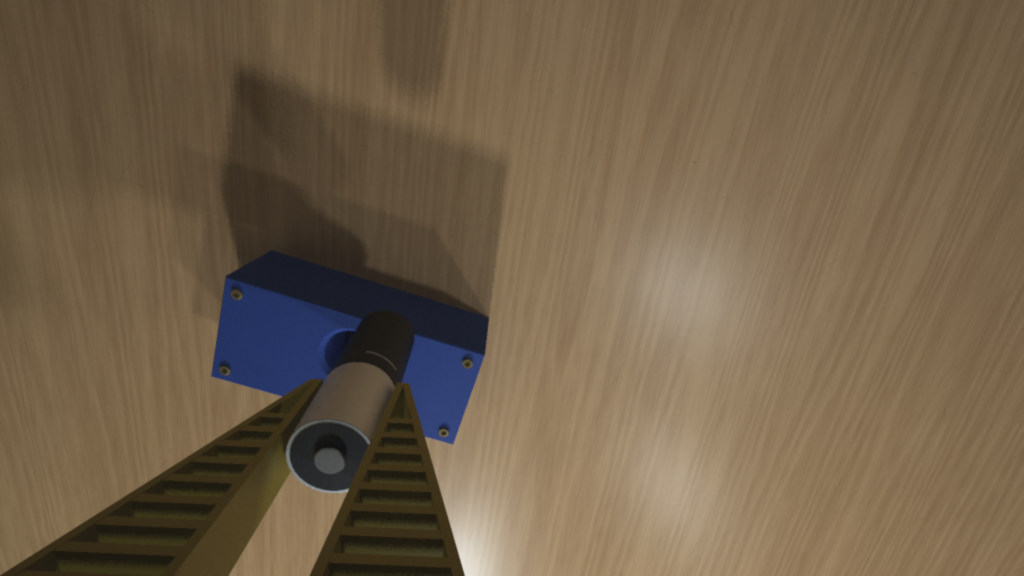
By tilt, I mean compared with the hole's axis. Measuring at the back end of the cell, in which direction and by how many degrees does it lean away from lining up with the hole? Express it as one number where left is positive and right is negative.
-3°
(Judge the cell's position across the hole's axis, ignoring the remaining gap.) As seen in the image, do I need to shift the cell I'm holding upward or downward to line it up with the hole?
downward
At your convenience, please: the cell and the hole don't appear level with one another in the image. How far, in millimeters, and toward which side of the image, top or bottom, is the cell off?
Toward the top, 13.8 mm
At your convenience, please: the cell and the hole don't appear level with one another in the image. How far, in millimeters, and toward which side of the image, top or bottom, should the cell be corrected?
Toward the bottom, 13.8 mm
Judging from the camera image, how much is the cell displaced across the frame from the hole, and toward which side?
17.5 mm toward the right
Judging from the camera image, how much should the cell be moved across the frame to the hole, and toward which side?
17.5 mm toward the left
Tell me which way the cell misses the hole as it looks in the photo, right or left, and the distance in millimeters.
Right, 17.5 millimeters
